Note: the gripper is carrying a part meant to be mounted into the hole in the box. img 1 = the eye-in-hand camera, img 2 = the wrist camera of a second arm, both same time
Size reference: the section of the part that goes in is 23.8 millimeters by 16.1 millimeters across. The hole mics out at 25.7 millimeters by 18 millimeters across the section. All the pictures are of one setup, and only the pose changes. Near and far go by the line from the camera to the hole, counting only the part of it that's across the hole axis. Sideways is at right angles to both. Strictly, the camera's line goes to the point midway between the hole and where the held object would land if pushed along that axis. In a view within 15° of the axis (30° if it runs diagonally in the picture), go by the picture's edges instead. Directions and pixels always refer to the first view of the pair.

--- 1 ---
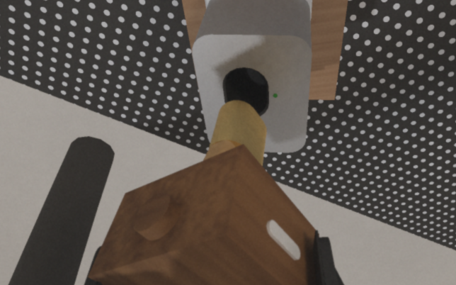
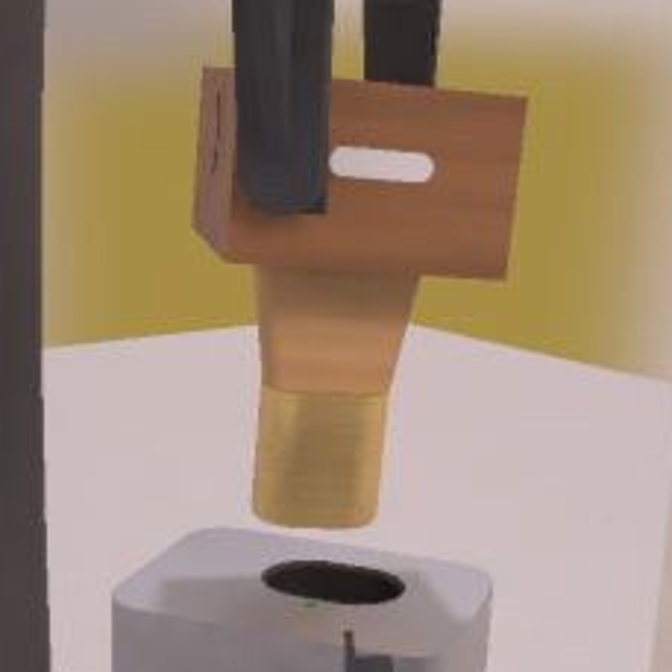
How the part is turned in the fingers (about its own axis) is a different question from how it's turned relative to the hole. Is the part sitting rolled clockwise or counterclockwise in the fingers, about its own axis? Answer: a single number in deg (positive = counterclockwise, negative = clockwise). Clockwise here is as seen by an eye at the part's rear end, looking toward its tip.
30.2
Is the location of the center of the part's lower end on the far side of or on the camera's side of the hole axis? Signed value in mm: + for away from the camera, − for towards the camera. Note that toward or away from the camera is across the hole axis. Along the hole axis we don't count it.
4.6
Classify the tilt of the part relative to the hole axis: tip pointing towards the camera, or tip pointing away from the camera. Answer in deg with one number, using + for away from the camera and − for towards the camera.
1.9
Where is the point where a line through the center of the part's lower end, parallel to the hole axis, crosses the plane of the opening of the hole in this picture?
x=246, y=103
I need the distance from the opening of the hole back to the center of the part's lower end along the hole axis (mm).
12.3 mm

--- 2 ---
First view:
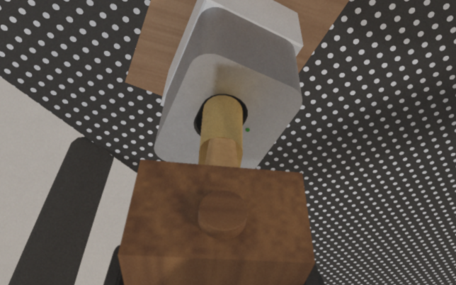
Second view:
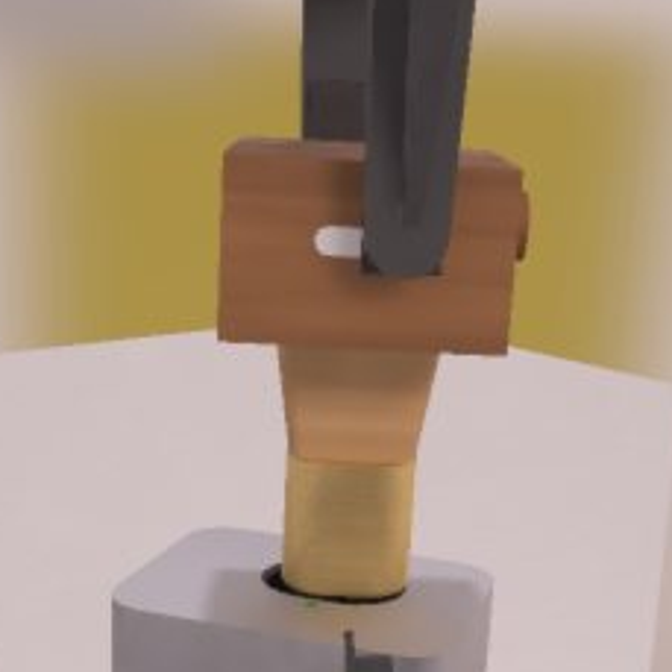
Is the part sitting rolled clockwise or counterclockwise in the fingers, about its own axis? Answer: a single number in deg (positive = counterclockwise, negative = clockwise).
-11.3
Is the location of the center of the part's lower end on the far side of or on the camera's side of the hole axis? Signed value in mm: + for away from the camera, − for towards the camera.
-2.0
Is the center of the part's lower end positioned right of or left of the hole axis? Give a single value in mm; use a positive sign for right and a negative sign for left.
0.6
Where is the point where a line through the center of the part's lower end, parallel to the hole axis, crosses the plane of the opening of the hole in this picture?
x=222, y=115
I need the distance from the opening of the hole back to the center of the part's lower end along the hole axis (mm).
0.5 mm

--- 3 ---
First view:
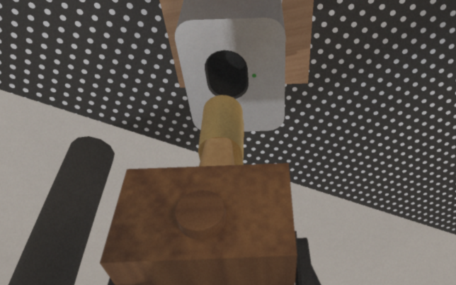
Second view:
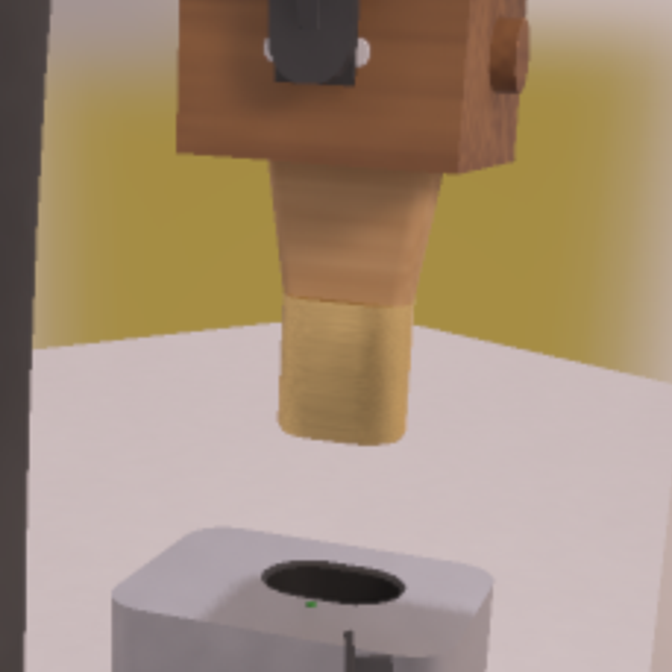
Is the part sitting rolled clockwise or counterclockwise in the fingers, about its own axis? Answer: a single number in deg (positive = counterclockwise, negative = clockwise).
0.0
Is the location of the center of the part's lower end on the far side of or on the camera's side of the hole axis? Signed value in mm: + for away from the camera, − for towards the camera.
0.0
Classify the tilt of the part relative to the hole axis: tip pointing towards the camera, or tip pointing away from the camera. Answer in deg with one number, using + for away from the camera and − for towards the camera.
0.0
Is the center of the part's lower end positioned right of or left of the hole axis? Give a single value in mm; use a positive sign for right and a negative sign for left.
0.0
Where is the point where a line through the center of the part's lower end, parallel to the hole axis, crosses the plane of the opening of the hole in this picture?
x=227, y=76
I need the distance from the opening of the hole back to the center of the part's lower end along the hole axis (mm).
29.2 mm

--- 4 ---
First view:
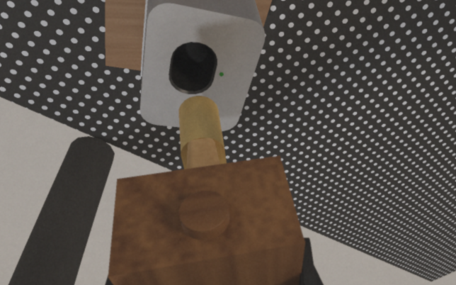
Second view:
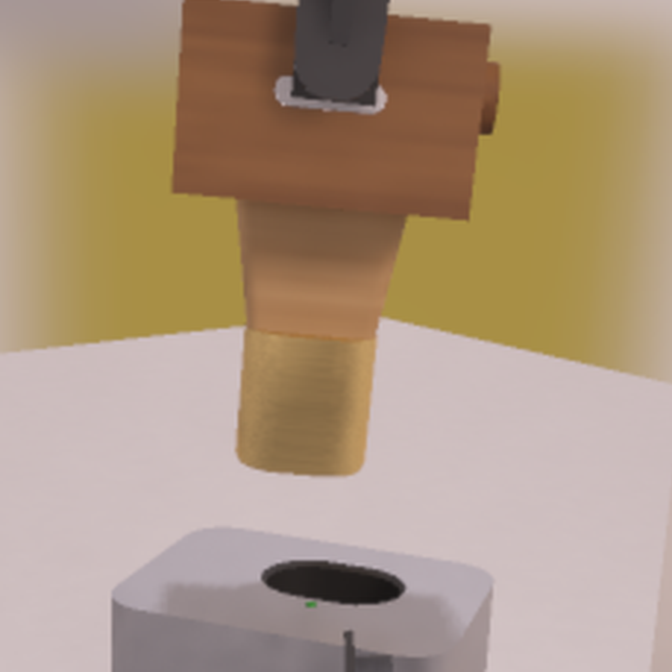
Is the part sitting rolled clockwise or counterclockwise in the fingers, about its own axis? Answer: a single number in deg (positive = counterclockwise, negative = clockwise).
-0.9
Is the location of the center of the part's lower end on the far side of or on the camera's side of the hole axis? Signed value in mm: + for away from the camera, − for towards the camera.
7.3
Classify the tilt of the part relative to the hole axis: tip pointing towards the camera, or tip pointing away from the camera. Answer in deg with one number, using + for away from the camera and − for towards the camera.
2.3
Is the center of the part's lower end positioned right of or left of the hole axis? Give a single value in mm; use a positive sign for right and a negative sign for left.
1.2
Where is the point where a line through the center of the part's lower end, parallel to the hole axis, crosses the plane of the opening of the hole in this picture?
x=196, y=83
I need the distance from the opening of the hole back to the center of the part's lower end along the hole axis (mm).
23.1 mm

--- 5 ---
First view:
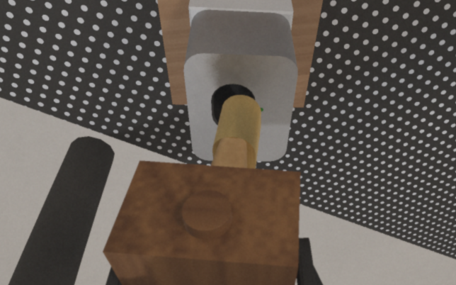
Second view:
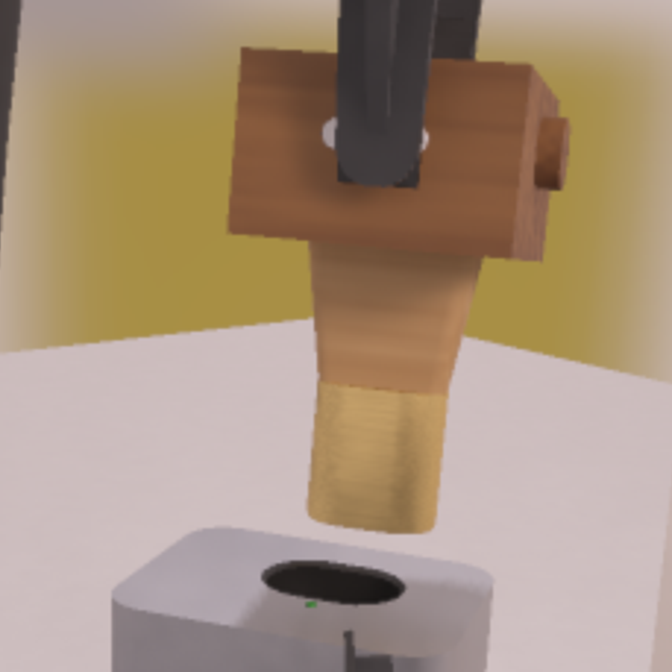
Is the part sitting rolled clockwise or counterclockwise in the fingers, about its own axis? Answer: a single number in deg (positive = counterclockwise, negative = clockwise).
-2.5
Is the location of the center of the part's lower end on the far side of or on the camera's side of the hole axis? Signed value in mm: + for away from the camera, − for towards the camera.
-7.6
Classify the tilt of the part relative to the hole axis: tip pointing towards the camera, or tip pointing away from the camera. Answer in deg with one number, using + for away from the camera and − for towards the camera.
0.0
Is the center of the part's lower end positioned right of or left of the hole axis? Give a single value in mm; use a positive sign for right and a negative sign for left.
3.9
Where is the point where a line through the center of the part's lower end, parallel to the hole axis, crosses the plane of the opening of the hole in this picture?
x=242, y=95
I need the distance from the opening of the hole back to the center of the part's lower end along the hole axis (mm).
14.1 mm

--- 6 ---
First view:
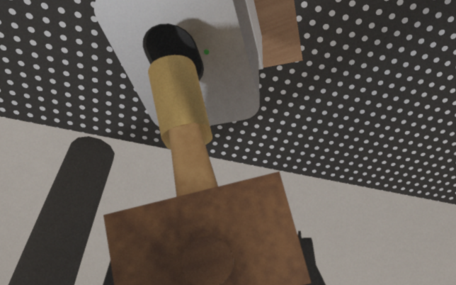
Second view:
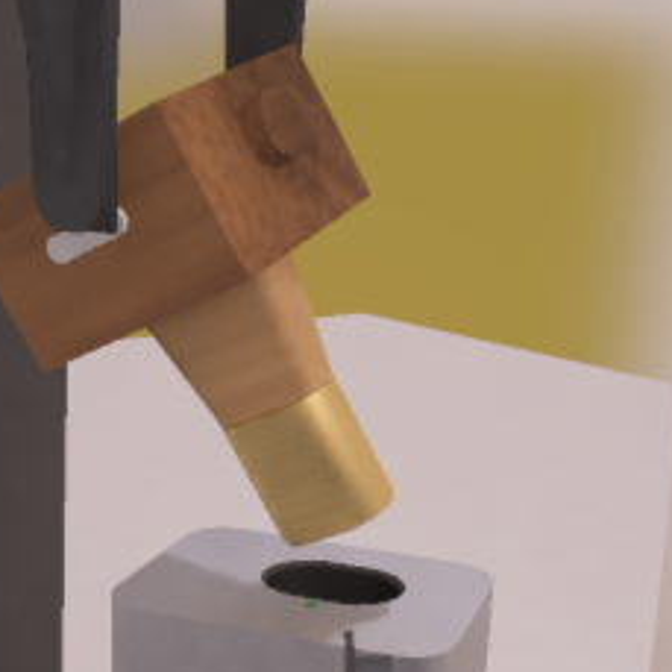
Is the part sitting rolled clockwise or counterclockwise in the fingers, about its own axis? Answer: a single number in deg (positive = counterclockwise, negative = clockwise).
-3.2
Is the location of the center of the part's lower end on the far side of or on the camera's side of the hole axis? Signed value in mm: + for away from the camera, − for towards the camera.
-2.4
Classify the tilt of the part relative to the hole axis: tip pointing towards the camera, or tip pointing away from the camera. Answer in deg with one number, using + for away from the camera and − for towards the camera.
-20.9
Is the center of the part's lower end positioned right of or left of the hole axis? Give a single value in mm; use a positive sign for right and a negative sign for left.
1.1
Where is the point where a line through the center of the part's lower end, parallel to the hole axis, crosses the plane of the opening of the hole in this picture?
x=178, y=53
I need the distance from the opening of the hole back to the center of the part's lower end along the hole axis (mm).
13.2 mm
